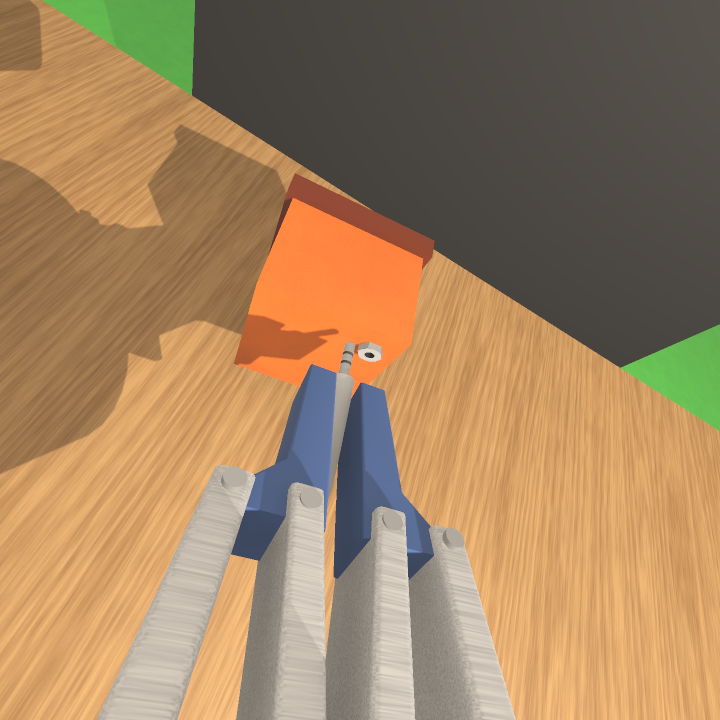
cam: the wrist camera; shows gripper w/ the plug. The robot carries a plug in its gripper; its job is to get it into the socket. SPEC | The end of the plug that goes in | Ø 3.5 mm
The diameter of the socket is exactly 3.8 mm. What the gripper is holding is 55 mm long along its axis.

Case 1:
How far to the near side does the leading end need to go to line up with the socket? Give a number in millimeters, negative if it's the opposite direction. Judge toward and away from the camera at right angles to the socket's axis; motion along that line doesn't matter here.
-11
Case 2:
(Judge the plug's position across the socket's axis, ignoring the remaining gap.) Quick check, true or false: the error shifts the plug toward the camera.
True
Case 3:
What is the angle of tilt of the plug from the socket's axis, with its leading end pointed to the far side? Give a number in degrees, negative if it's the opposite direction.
0
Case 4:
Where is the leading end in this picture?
[350, 343]
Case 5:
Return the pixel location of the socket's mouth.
[369, 355]
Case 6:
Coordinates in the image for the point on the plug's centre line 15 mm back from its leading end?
[341, 382]
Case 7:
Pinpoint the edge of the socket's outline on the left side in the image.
[364, 354]
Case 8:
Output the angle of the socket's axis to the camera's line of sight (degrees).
58
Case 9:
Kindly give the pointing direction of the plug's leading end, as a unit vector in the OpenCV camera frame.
[0.17, -0.84, 0.51]
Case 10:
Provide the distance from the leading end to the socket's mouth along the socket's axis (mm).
4
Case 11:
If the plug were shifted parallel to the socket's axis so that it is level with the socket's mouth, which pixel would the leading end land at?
[352, 334]
